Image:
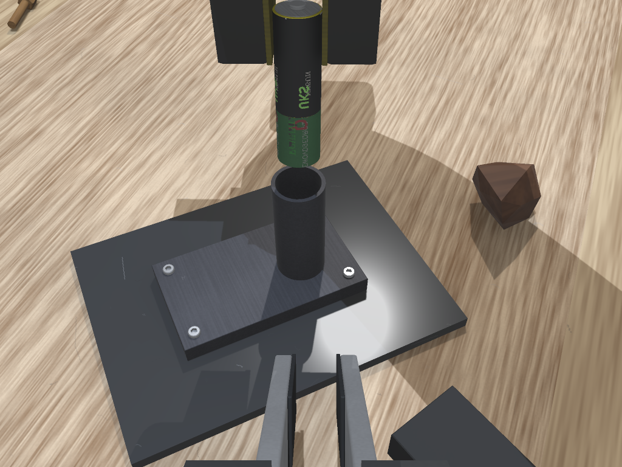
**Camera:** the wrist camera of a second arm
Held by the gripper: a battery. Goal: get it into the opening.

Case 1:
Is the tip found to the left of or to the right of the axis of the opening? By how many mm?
Right, 0.4 mm
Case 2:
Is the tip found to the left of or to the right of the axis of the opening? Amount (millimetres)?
Right, 0.4 mm
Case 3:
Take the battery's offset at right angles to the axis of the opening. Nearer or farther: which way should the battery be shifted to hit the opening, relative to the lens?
Nearer
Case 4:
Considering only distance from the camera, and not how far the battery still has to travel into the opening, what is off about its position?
It is too far from the camera
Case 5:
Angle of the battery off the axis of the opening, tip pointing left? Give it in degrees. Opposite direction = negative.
+1
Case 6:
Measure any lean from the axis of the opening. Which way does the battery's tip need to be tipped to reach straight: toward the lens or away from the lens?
Away from the lens, by 8°.
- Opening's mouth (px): (298, 182)
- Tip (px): (298, 156)
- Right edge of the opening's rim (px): (321, 181)
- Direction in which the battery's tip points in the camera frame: [0.00, 0.76, 0.65]
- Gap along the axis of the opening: 9.9 mm
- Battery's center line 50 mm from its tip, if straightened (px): (294, 19)
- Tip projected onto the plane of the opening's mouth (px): (299, 178)
